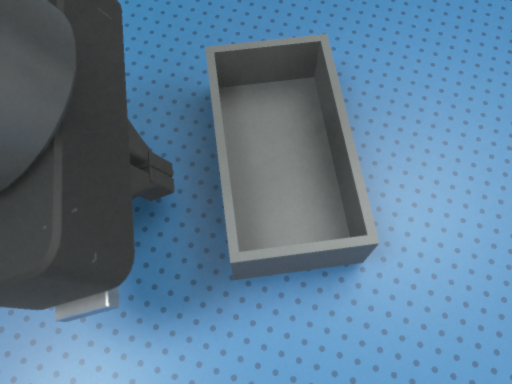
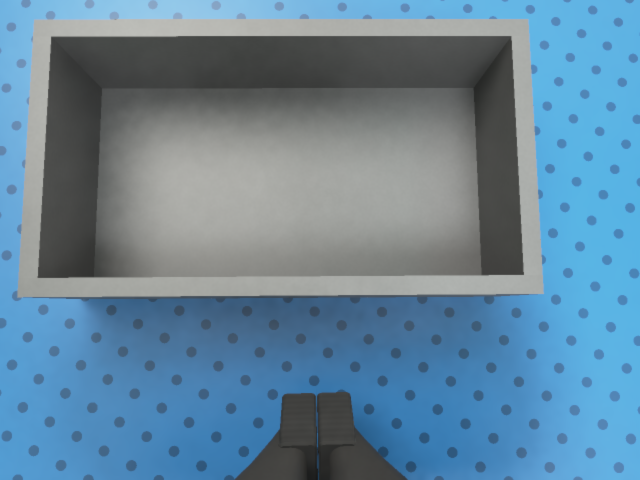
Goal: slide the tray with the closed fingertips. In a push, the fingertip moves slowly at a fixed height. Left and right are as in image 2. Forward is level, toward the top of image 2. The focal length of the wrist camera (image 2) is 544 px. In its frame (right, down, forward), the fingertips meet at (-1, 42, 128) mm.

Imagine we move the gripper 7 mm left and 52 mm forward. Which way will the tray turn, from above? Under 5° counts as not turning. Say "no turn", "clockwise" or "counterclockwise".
no turn

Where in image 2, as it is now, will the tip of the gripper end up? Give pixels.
(289, 201)

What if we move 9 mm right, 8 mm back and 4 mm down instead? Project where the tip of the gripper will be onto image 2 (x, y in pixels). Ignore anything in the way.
(352, 448)
